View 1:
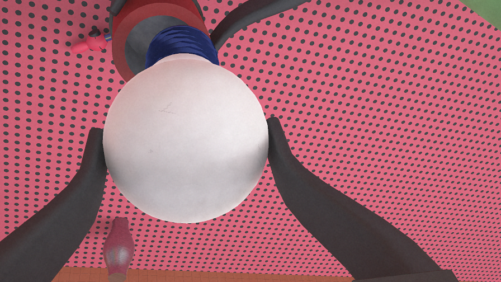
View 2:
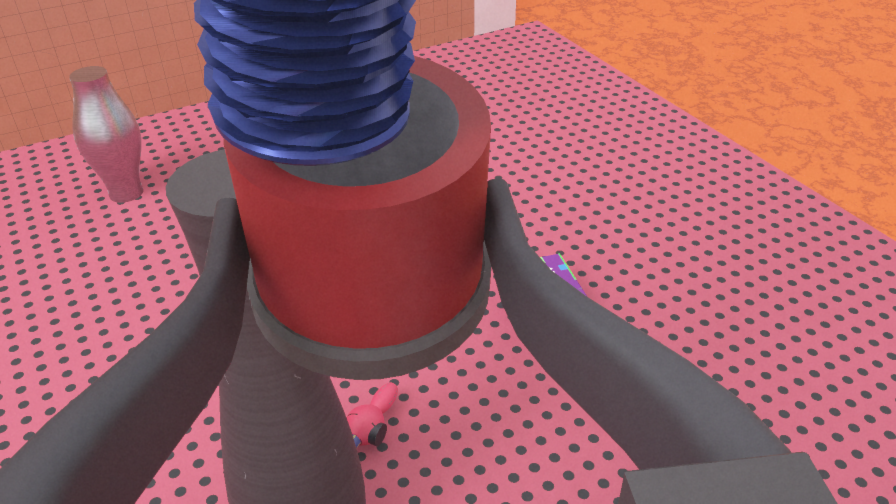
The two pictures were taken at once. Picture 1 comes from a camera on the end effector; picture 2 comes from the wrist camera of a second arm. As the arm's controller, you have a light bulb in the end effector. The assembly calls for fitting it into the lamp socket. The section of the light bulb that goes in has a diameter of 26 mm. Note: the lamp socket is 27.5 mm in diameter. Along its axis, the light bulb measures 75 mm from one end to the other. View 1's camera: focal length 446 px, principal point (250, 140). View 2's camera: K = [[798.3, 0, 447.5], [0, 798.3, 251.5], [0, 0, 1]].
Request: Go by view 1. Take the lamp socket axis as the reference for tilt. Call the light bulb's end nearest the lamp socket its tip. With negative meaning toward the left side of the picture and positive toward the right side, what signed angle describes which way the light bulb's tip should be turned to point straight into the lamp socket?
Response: -5°

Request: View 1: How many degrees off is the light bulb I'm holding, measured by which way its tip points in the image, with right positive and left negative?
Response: 5°

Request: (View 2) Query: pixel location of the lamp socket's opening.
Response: (358, 120)

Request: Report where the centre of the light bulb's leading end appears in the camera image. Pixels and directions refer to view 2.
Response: (313, 113)

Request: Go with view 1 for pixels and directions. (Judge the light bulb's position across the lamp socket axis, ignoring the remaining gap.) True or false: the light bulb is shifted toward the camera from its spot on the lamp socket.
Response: False

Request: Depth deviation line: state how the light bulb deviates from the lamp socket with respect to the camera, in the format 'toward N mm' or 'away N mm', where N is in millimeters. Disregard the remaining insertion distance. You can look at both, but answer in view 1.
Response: away 2 mm

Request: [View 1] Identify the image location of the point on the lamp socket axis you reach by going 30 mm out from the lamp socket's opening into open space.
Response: (171, 88)

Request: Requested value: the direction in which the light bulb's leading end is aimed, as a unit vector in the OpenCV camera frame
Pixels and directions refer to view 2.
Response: [-0.06, 0.76, 0.65]

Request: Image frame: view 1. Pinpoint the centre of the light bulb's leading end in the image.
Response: (182, 57)

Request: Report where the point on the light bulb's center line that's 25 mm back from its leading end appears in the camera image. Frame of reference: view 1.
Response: (184, 90)

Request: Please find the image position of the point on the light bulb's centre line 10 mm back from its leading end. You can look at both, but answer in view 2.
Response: (308, 42)

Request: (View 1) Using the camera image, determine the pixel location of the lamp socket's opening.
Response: (163, 52)

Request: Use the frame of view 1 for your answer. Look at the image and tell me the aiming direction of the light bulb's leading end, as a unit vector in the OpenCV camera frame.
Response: [-0.15, -0.57, 0.81]

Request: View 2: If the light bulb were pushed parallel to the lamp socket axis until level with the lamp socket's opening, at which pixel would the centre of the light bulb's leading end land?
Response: (316, 137)

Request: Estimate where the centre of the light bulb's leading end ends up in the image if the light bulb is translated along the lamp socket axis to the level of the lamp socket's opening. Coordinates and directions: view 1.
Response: (181, 53)

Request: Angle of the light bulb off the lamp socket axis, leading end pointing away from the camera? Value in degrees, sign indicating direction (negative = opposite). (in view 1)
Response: -1

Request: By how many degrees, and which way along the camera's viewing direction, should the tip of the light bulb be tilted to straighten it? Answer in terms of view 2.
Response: 4° away from the camera
